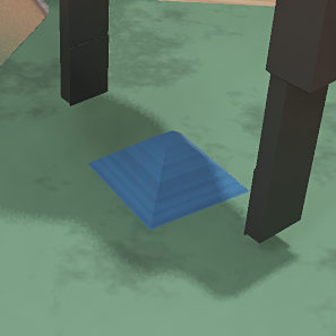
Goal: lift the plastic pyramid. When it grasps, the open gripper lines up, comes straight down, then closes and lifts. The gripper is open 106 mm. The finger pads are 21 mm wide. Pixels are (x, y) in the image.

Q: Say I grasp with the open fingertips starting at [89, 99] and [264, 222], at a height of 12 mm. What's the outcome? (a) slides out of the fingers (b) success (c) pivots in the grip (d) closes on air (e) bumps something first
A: a
